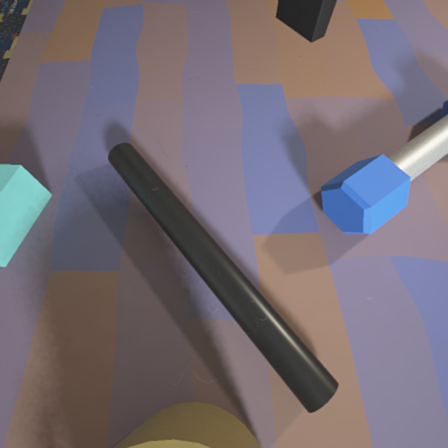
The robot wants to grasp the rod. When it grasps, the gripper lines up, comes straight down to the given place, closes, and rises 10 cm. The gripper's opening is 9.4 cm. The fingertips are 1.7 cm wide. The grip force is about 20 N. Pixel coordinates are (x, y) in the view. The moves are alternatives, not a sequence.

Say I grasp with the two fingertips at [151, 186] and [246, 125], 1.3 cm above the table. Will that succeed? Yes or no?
No

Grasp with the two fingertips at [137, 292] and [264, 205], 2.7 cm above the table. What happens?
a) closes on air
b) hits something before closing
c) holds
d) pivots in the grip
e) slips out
a

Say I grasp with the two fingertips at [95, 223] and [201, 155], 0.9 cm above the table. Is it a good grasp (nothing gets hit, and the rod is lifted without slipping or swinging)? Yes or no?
Yes

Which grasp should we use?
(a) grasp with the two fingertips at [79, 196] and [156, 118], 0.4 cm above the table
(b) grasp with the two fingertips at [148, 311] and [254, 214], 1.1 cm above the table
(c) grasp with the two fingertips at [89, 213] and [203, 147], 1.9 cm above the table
(b)

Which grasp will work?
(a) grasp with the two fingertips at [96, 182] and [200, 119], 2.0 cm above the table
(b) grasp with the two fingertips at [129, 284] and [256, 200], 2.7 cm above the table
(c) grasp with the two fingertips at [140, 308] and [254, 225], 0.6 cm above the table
(c)

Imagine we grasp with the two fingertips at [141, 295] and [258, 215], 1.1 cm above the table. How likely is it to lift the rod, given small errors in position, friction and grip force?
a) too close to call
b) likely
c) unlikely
b
